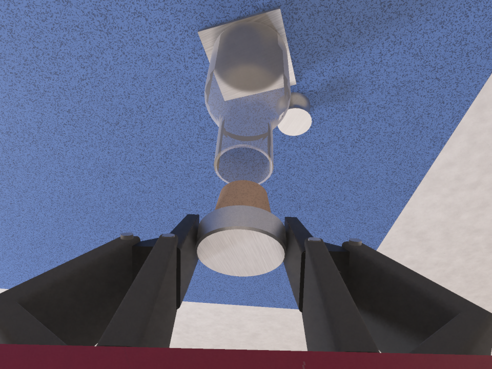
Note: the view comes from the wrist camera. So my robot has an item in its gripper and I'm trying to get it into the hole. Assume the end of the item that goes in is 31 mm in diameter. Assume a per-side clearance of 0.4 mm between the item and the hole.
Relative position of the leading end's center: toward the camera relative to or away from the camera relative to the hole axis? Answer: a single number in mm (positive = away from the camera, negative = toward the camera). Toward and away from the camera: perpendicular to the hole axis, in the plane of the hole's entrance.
-0.9
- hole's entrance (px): [243, 167]
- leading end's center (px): [243, 196]
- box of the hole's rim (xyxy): [216, 147, 270, 185]
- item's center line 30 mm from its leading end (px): [241, 243]
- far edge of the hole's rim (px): [242, 185]
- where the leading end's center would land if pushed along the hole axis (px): [245, 166]
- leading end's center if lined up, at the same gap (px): [241, 197]
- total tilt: 0 degrees
